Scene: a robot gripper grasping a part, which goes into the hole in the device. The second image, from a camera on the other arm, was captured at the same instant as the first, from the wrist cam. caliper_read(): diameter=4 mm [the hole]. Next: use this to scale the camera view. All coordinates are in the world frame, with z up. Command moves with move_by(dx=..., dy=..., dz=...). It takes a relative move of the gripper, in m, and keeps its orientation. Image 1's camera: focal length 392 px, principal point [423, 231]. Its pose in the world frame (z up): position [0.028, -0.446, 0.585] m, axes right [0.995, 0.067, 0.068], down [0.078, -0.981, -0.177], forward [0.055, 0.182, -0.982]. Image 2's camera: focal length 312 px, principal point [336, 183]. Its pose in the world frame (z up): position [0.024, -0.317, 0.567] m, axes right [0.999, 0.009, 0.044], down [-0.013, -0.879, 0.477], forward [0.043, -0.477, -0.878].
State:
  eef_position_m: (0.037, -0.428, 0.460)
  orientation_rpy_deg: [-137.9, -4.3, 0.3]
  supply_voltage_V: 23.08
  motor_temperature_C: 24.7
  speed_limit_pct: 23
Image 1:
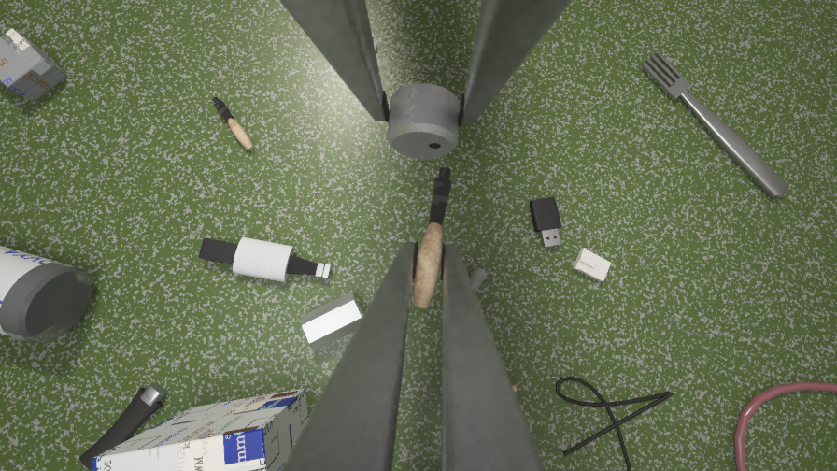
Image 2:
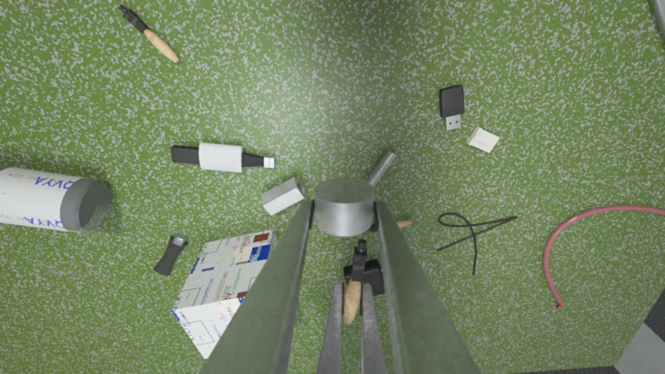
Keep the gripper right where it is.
move_by(dx=0.000, dy=0.000, dz=0.000)
